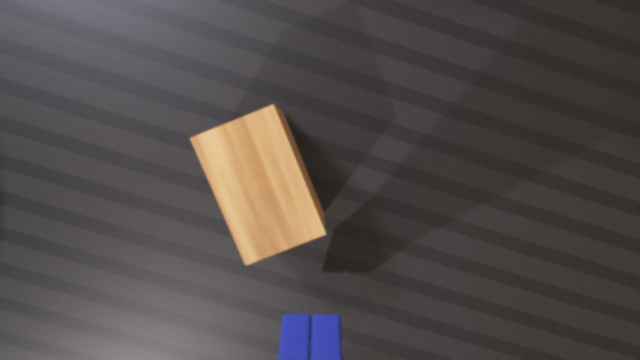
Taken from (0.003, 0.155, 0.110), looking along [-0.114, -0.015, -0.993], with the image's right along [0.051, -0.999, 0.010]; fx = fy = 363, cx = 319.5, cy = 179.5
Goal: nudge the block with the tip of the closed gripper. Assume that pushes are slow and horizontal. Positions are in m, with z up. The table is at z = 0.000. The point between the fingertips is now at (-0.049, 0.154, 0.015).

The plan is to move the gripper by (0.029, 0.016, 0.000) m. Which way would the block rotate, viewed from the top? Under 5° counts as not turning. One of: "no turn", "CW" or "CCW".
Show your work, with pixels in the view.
The push goes from (311, 325) to (257, 222).
In the view, it goes mostly up.
The center of mass is at (266, 180).
The push's line passes left of the center of mass.
Pushing up, left of the center of mass, turns it clockwise.
Answer: CW
